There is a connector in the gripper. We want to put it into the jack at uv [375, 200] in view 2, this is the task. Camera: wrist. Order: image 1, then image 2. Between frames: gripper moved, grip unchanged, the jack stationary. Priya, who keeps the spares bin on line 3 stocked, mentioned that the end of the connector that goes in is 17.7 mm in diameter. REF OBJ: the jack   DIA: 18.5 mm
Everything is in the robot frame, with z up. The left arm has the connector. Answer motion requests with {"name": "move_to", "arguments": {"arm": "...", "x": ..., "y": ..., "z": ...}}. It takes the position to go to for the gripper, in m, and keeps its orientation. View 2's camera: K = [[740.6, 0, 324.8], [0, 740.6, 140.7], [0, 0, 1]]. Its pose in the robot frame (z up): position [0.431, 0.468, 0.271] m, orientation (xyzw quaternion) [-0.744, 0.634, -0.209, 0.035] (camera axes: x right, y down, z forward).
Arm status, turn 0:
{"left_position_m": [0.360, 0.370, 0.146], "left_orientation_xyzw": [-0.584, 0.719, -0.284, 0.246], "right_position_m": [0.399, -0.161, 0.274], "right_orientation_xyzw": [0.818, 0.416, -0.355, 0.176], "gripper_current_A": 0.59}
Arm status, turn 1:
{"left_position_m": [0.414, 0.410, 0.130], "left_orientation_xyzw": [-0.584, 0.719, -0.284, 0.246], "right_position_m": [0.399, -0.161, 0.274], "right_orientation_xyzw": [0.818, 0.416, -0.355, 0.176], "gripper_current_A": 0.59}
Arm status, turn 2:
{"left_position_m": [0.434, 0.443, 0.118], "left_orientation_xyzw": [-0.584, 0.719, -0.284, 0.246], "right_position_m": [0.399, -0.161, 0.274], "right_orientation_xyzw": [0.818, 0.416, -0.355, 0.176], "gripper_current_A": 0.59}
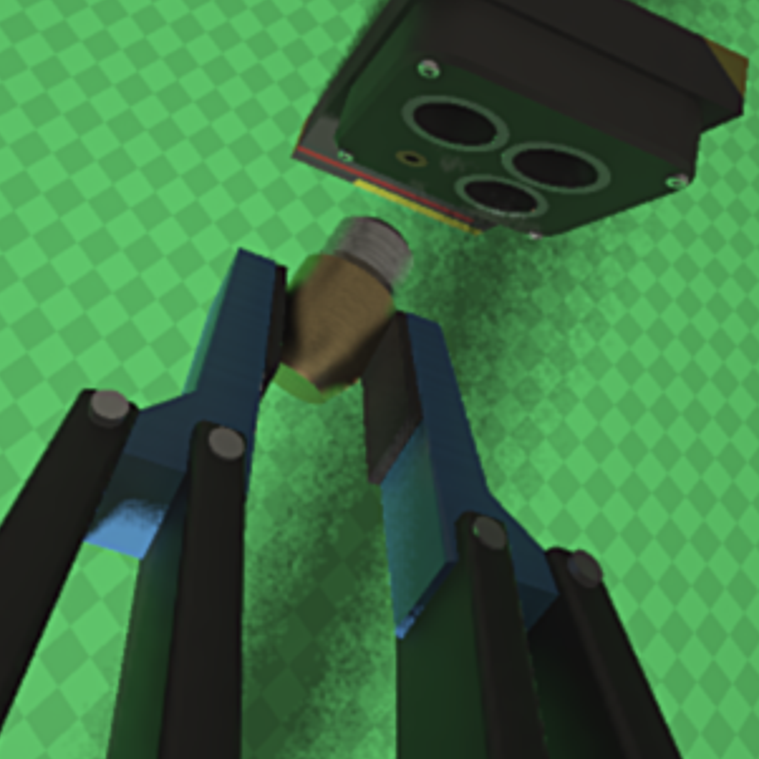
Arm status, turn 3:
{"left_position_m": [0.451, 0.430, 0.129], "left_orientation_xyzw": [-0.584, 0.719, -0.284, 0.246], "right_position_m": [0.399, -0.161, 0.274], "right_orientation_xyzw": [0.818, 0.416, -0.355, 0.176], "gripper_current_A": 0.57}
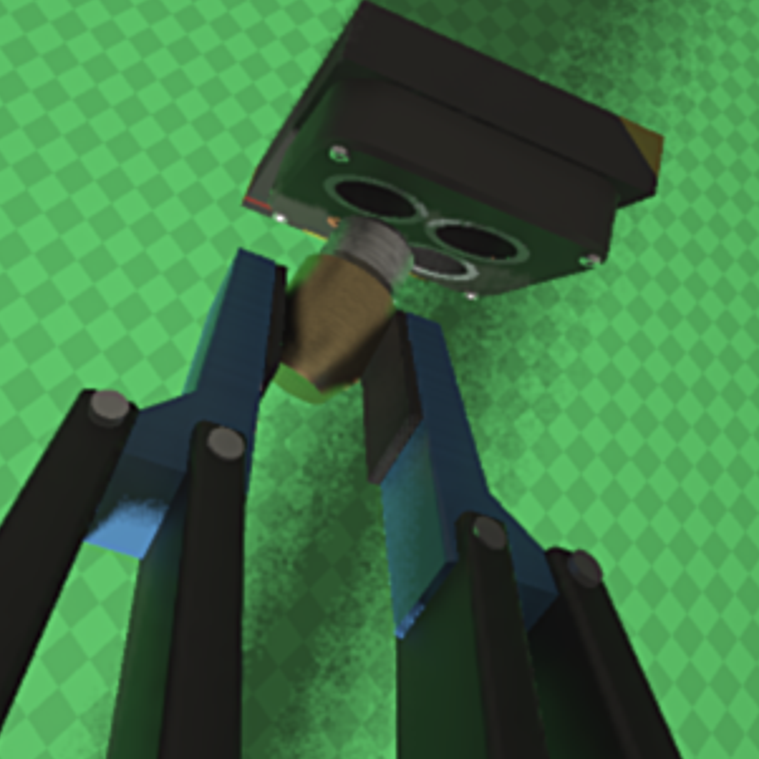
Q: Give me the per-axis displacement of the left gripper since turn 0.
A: [0.091, 0.060, -0.017]
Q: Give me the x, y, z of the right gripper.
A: [0.399, -0.161, 0.274]
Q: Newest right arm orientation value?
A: [0.818, 0.416, -0.355, 0.176]
